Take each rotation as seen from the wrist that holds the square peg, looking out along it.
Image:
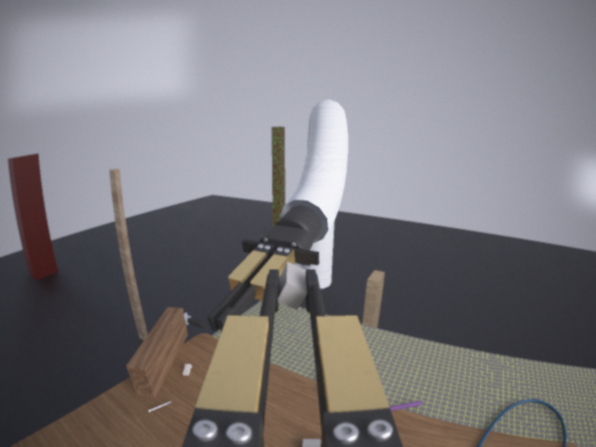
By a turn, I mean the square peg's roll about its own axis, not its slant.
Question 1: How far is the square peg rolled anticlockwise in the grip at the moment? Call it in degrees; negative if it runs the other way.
-26
